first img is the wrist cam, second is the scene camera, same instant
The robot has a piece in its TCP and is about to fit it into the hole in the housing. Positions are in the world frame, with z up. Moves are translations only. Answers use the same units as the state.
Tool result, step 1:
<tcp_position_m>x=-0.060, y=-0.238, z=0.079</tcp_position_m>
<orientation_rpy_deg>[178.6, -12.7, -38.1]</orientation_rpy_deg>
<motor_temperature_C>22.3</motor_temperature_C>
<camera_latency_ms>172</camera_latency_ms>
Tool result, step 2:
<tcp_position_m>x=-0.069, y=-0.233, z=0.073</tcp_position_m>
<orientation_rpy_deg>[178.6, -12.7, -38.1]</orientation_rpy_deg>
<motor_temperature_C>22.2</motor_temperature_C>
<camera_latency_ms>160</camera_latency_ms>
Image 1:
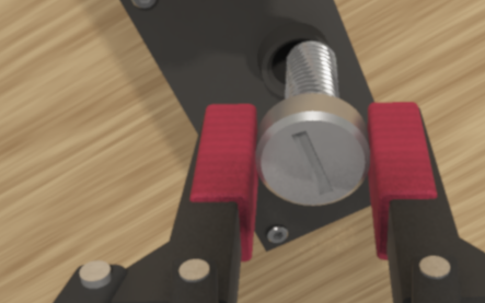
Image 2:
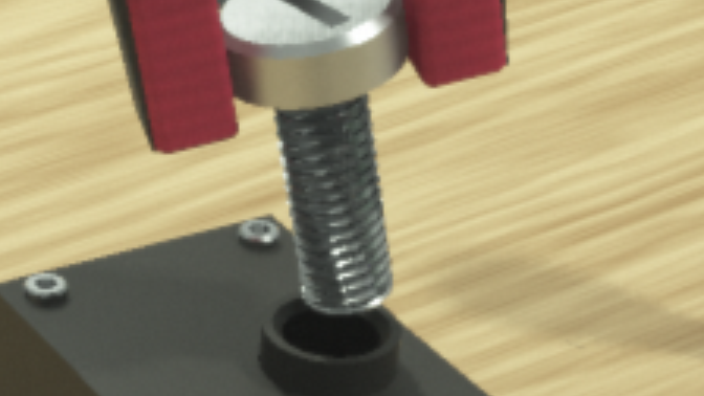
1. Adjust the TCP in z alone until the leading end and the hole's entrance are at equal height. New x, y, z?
x=-0.069, y=-0.233, z=0.070
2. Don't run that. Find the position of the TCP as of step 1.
x=-0.060, y=-0.238, z=0.079
